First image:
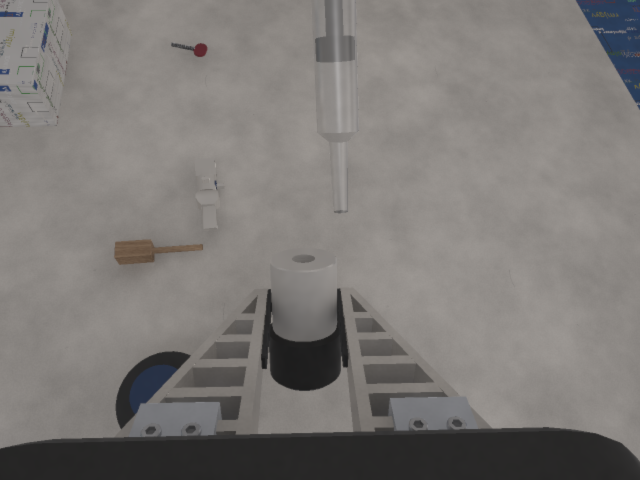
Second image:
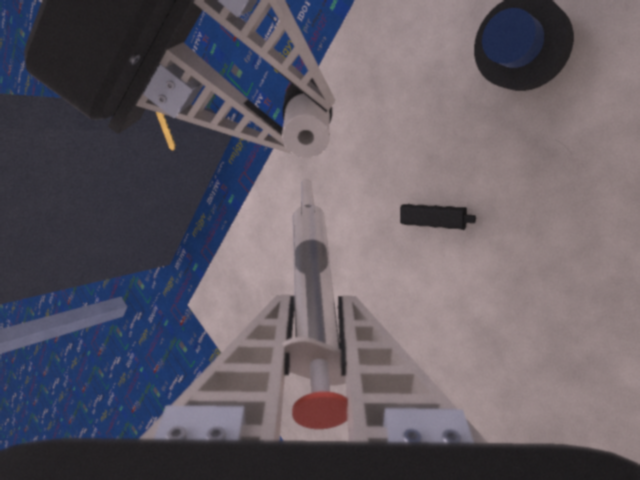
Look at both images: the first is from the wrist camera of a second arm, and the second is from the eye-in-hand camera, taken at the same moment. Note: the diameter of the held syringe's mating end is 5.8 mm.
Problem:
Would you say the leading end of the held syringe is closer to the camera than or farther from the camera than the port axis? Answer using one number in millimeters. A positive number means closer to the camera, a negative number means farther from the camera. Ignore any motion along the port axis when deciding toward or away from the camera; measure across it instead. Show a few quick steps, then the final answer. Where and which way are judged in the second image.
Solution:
The second image: tip at (306, 183), port at (305, 137)
The first image: tip at (340, 211), port at (303, 258)
Let g be the gap along the axis, d the offset away from the second image's camera, and s the offset to the right in the second image
s ≈ 1.2 mm
In the second image it looks 19.2 mm out along the axis: 0.45 g + 0.89 d - 0.01 s = 19.2
In the first image it looks 14.6 mm out along the axis: 0.94 g + 0.2 d + 0.29 s = 14.6
Solving: g = 11.8 mm, d = 15.6 mm
So: -15.6
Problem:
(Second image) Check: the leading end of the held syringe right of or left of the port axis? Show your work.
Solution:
Tip at (306, 183), port at (305, 137)
Gap along the axis ≈ 12.0 mm
Pushed straight in, it lands at (307, 168)
Its miss has a component of 2.8 px right
Scale that way ≈ 2.28 px/mm
Offset = 2.8 / 2.28 = 1.2 mm
So: Right
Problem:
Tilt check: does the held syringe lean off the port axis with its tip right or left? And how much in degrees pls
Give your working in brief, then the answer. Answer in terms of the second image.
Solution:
Tip at (306, 183)
50 mm back along its center line: (311, 260)
If it were straight, that would be at (302, 260)
The difference has a component of 9.2 px right
At about 2.86 px/mm, that's 9.2 / 2.86 = 3.2 mm
Its tail end leans asin(3.2 / 50) = 4° that way, so its tip points left
So: 4° left
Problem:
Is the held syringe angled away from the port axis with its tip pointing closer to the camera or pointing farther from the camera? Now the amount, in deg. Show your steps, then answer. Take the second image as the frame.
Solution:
If it were straight, the held syringe would be seen about 32° from end-on
It's seen about 33° from end-on
Its tail end leans 33 - 32 = 1° farther from the camera, so its tip points closer to the camera
So: 1° closer
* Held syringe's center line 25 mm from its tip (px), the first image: (338, 131)
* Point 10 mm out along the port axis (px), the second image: (305, 148)
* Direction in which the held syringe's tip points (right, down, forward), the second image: [-0.06, -0.63, 0.77]
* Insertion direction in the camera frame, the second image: [0.00, -0.63, 0.78]
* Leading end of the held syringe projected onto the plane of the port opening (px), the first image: (340, 247)
